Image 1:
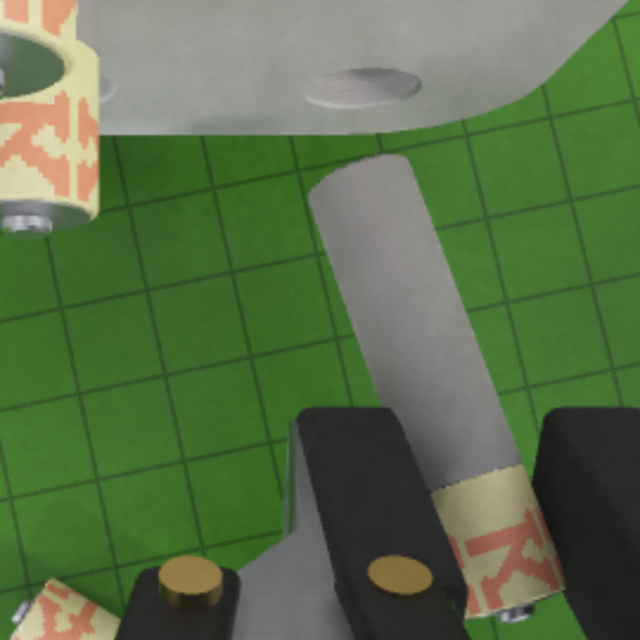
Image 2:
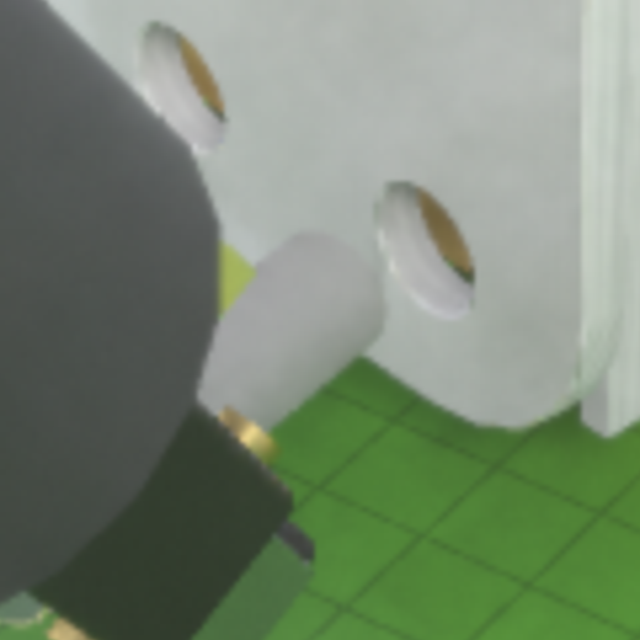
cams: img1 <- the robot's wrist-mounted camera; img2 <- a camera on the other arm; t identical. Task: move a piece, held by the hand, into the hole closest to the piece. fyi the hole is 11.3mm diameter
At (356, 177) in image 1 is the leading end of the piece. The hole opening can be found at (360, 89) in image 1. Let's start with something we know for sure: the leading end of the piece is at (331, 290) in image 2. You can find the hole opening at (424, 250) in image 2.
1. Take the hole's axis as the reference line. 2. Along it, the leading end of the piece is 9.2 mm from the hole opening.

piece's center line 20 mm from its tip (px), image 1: (424, 363)
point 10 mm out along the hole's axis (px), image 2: (328, 303)
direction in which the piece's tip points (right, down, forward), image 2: [0.48, -0.49, 0.73]
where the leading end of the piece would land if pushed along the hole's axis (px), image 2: (418, 242)
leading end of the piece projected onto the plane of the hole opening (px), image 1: (355, 87)

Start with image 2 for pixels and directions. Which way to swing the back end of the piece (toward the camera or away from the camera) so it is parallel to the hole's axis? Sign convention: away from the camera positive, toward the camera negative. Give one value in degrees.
17

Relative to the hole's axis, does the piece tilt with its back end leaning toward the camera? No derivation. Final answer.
yes

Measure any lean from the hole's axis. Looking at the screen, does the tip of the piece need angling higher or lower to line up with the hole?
Lower

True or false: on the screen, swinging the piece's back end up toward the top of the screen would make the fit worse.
False

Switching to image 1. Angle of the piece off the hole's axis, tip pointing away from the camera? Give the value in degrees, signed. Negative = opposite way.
4

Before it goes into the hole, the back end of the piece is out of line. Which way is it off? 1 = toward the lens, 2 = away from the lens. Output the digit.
1
